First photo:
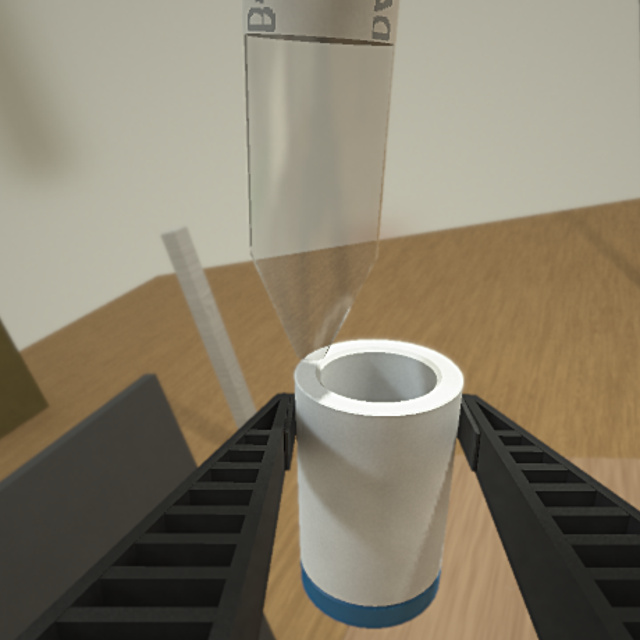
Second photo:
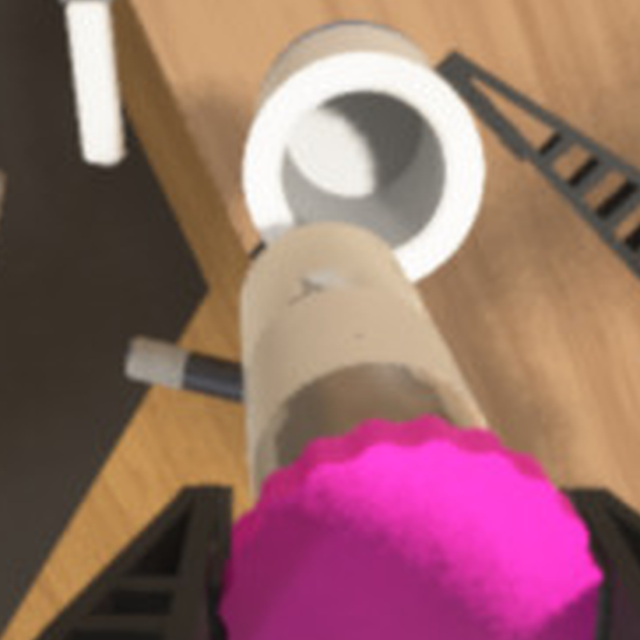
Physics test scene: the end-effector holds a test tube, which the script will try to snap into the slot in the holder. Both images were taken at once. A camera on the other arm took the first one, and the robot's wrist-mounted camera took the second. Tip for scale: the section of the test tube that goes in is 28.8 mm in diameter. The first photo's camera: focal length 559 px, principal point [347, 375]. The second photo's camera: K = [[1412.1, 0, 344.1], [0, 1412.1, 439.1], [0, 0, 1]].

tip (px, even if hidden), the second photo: [317, 270]
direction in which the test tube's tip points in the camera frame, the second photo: [-0.09, -0.35, 0.93]
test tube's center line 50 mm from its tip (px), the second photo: [339, 352]
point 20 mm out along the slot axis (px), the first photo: [381, 298]
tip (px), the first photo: [310, 354]
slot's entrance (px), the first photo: [378, 371]
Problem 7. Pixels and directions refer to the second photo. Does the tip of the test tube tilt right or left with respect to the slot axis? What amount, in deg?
left, 3°
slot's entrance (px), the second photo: [363, 176]
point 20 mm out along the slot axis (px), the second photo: [368, 198]
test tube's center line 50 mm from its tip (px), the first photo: [317, 135]
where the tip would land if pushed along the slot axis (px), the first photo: [311, 380]
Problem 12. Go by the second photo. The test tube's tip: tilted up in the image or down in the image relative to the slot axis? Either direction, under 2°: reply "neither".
neither
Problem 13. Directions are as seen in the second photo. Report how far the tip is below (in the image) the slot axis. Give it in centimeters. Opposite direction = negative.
1.6
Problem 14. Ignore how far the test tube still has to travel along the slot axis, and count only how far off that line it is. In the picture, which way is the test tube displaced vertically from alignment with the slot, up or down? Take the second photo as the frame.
Down
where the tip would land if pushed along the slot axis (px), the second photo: [316, 260]
